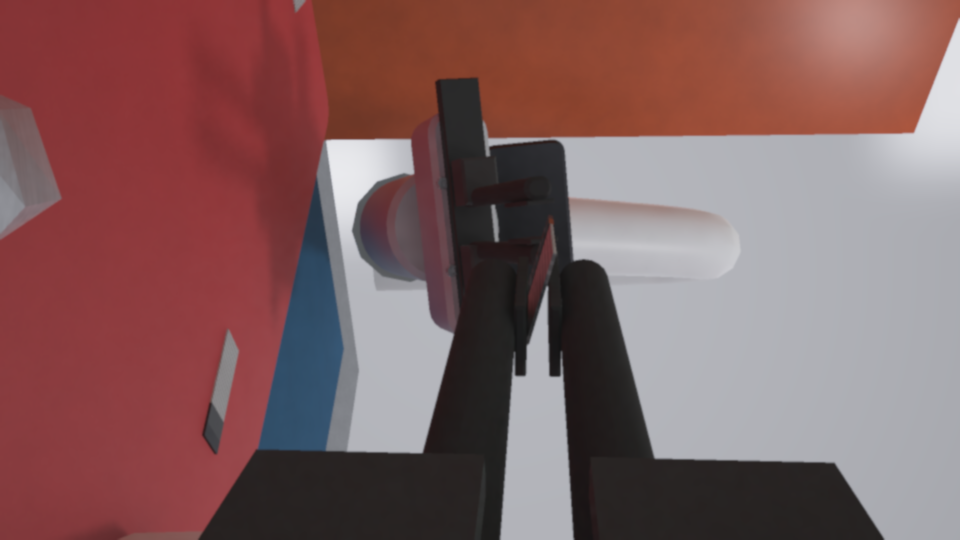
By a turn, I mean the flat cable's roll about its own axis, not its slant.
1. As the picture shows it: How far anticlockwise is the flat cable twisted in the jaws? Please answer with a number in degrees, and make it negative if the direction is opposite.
-16
